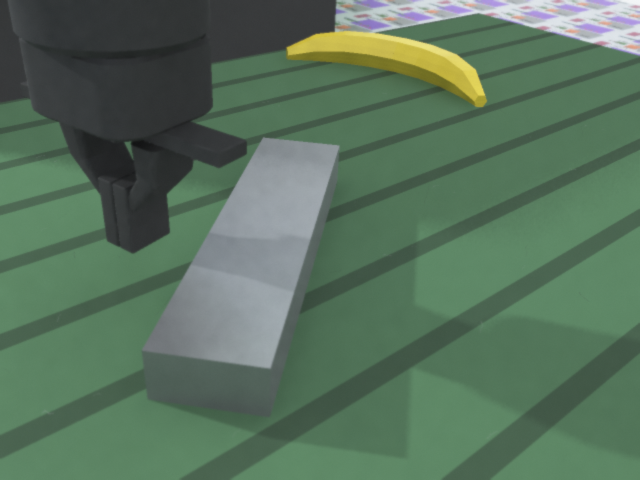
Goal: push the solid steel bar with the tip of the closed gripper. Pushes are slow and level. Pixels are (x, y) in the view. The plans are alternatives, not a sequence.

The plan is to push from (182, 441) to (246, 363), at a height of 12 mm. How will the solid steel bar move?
It slides along with almost no turn.

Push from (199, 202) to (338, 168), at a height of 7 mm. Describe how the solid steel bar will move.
It slides, and turns clockwise by about 25° (seen from above).

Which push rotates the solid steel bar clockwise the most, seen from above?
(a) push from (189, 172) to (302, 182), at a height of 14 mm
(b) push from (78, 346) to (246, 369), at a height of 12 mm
(a)
